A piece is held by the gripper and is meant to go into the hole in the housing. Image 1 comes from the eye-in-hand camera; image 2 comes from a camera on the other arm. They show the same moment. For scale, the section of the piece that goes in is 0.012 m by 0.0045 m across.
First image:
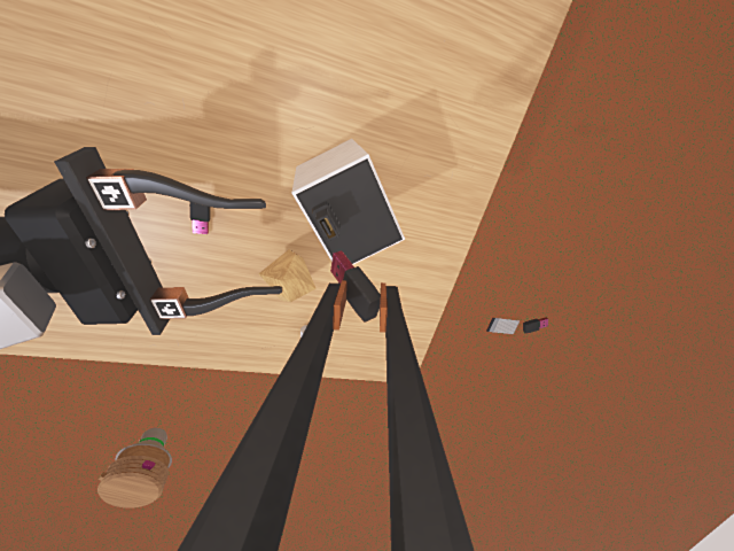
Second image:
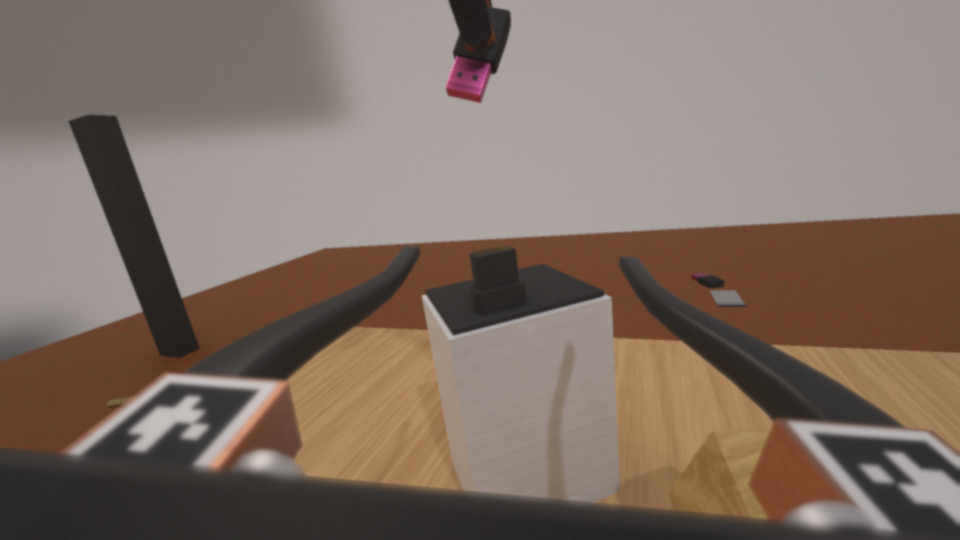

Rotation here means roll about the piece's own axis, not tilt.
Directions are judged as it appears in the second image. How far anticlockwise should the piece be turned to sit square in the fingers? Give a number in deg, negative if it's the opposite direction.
-12

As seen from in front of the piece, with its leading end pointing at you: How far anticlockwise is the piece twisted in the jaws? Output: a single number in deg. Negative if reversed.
12
